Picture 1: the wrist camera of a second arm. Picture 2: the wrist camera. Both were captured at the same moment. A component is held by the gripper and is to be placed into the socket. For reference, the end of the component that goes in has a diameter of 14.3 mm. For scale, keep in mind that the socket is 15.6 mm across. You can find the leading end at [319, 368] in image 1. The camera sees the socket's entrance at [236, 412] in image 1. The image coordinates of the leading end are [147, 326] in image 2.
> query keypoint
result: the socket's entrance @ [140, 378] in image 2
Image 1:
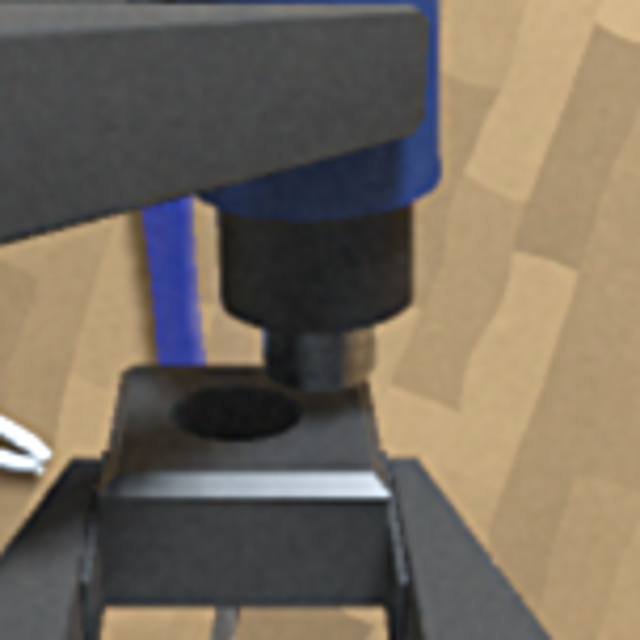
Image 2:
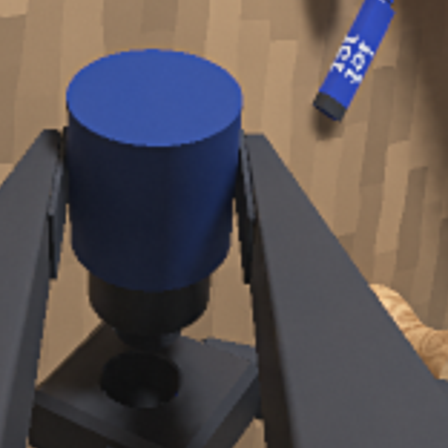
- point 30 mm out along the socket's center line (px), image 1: [235, 180]
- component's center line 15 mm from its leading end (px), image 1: [316, 257]
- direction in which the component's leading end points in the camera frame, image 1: [0.04, 0.97, 0.23]
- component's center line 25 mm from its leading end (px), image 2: [150, 237]
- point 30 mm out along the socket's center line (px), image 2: [143, 266]
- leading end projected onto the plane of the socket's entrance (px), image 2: [147, 340]
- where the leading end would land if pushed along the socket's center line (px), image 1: [318, 396]
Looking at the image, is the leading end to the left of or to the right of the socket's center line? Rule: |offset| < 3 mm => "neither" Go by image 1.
right
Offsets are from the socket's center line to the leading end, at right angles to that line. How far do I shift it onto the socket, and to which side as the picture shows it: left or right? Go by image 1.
10.3 mm to the left
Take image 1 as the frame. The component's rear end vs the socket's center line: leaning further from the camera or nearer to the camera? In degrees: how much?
2 degrees nearer
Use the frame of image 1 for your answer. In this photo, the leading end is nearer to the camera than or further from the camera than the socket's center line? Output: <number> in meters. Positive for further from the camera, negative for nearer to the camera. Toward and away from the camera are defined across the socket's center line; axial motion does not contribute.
0.0049
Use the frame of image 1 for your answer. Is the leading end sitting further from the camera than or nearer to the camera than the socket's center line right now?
further
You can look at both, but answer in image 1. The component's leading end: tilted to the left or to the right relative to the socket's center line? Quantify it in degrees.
2 degrees right
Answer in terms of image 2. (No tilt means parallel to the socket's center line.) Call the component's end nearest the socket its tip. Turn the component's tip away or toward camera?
toward
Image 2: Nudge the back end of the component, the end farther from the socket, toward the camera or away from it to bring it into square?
Away from it
